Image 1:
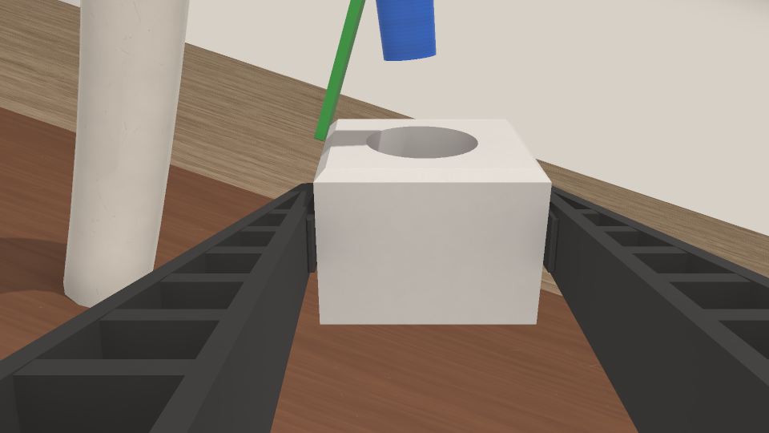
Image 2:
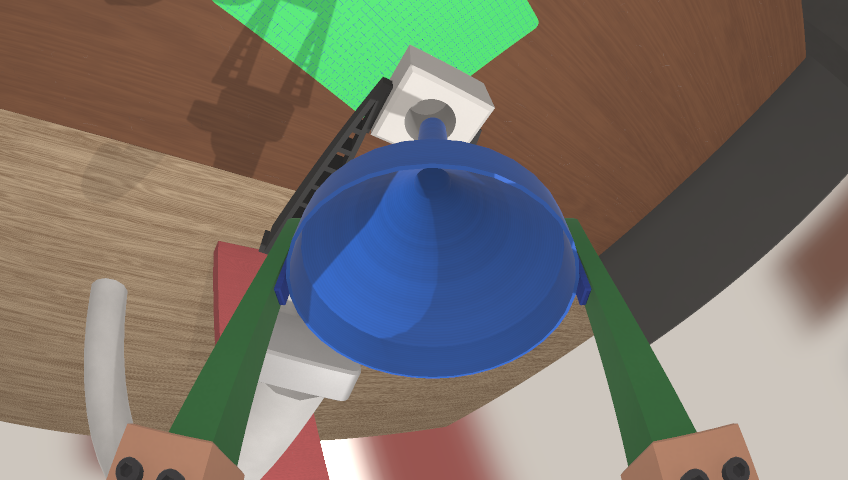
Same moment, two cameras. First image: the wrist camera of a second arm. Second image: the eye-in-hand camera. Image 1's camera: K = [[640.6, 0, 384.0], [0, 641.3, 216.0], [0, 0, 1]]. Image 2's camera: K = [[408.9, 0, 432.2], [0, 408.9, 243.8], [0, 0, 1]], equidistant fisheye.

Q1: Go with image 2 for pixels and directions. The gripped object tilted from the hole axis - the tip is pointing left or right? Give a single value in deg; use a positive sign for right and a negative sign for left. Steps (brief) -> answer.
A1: Tip at (432, 129)
50 mm back along its center line: (432, 197)
If it were straight, that would be at (443, 211)
The difference has a component of 9.2 px left
At about 3.48 px/mm, that's 9.2 / 3.48 = 2.6 mm
Its tail end leans asin(2.6 / 50) = 3° that way, so its tip points right
So: 3

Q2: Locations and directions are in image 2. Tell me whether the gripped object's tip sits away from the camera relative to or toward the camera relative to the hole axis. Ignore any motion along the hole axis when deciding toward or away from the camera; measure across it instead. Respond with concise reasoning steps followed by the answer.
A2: Image 2: tip at (432, 129), hole at (430, 122)
Image 1: tip at (409, 56), hole at (421, 141)
Let g be the gap along the axis, d the offset away from image 2's camera, and s the offset to the right in image 2
s ≈ 0.5 mm
In image 2 it looks 3.0 mm out along the axis: 0.46 g + 0.89 d = 3.0
In image 1 it looks 16.1 mm out along the axis: 0.96 g - 0.22 d + 0.18 s = 16.1
Solving: g = 15.6 mm, d = -4.7 mm
So: Toward

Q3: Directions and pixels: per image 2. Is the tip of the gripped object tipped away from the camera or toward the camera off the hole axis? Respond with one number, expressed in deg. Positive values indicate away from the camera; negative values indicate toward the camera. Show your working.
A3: Tip at (432, 129)
50 mm back along its center line: (432, 197)
If it were straight, that would be at (443, 211)
The difference has a component of 14.8 px toward the camera
At about 2.7 px/mm, that's 14.8 / 2.7 = 5.5 mm
Its tail end leans asin(5.5 / 50) = 6° that way, so its tip points away from the camera
So: 6
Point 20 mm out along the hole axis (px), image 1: (424, 36)
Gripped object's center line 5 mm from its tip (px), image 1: (407, 30)
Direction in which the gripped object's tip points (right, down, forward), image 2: [0.00, -0.62, 0.78]
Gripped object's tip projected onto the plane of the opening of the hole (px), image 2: (430, 112)
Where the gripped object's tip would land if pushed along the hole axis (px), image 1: (408, 135)
